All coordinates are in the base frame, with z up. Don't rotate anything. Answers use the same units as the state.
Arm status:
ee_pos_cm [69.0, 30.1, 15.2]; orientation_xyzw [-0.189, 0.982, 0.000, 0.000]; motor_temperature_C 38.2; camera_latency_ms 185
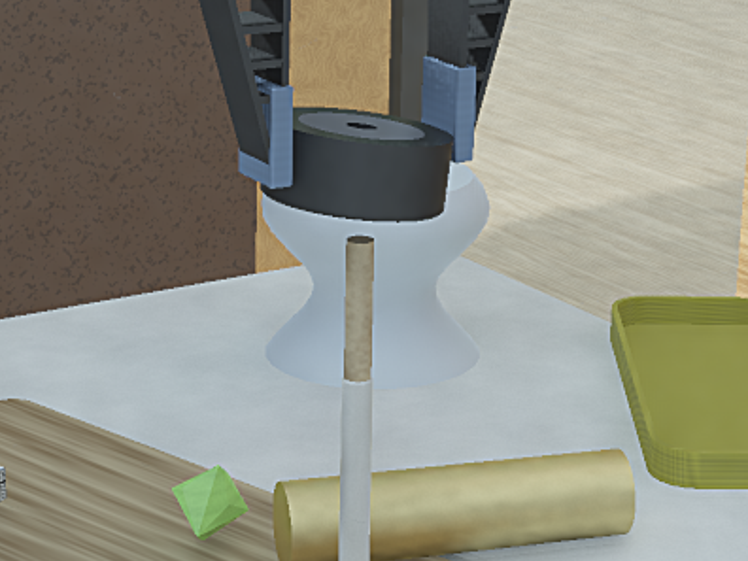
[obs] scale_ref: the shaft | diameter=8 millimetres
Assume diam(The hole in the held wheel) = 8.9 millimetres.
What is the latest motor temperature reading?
38.2 C
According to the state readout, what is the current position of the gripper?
[69.0, 30.1, 15.2]
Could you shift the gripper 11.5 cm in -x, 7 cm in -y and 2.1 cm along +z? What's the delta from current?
[-11.5, -7.0, 2.1]
